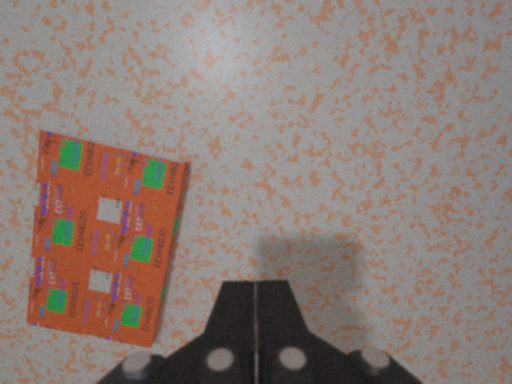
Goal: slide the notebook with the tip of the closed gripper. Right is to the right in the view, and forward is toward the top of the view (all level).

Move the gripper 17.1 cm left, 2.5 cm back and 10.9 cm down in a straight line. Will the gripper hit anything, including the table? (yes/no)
yes
